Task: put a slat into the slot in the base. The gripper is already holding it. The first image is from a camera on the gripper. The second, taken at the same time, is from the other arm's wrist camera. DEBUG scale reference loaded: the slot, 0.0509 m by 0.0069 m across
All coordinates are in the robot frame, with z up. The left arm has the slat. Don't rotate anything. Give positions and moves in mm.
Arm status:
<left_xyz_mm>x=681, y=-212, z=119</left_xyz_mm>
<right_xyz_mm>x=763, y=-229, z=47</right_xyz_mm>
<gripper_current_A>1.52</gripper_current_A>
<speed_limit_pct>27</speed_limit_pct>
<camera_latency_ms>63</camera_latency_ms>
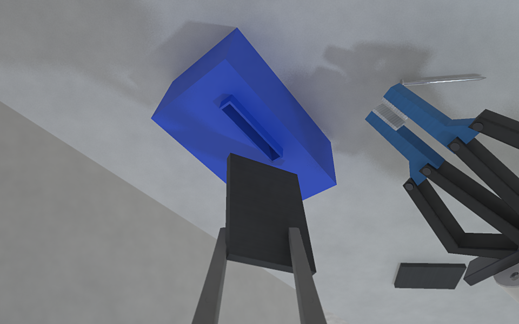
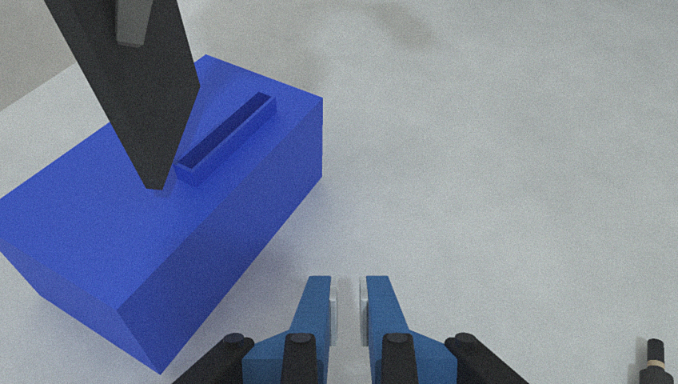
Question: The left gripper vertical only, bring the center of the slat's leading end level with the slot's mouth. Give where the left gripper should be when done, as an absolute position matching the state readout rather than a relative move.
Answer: x=681, y=-212, z=110
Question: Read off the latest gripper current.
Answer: 1.52 A
